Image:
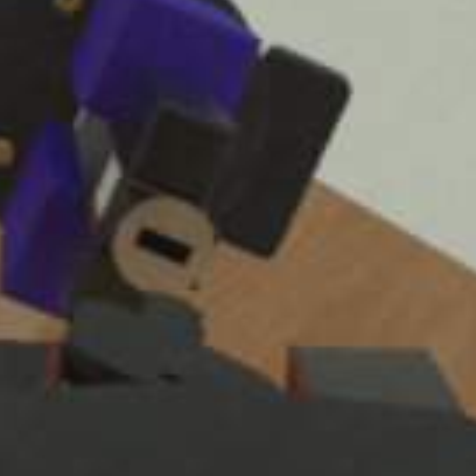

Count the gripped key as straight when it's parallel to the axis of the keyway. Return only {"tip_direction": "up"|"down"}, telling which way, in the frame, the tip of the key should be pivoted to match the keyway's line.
{"tip_direction": "up"}

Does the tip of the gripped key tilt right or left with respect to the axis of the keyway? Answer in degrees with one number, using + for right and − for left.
6

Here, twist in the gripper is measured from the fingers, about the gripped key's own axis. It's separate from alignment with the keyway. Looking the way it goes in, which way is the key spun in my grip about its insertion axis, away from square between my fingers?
Clockwise

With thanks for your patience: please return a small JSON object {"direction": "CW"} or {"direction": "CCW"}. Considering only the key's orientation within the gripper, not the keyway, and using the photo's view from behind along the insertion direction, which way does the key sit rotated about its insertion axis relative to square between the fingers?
{"direction": "CW"}
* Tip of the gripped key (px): (174, 307)
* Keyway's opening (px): (163, 246)
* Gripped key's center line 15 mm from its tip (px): (174, 340)
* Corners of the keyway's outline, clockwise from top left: (141, 225), (194, 247), (185, 267), (133, 245)
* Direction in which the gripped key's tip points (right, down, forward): [0.02, -0.15, 0.99]

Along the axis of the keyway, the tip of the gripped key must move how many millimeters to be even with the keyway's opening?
Hard to tell when looking along the axis: about 21 to 42 mm. A look from the side would settle it.
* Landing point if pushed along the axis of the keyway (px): (154, 248)
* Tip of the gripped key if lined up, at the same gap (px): (185, 304)
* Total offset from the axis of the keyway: 1 mm
